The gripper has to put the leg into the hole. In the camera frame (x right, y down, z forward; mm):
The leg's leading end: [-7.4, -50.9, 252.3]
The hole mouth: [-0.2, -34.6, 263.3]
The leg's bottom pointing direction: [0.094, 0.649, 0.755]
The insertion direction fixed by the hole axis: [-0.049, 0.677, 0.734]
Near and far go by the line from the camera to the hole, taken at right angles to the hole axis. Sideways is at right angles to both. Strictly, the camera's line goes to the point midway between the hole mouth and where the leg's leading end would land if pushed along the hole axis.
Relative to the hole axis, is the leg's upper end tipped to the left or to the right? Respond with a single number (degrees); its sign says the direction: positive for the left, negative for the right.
+8
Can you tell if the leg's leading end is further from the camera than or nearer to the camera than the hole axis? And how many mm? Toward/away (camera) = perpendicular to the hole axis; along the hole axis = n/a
4.3 mm further
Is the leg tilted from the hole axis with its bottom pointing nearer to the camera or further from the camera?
Further
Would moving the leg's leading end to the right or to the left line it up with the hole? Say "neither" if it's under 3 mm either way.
Right
